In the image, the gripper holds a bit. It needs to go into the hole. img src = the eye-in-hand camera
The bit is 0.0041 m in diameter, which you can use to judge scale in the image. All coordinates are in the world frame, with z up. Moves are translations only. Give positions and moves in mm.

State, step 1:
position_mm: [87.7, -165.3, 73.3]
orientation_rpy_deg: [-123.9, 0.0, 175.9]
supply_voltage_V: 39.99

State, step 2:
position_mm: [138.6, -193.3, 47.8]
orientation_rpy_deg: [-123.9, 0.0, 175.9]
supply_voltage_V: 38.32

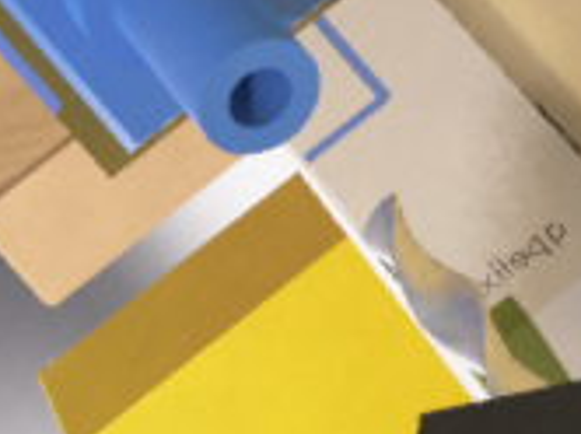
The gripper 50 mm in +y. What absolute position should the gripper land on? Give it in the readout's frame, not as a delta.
[138.6, -143.3, 47.8]

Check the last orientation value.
[-123.9, 0.0, 175.9]

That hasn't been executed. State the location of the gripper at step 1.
[87.7, -165.3, 73.3]
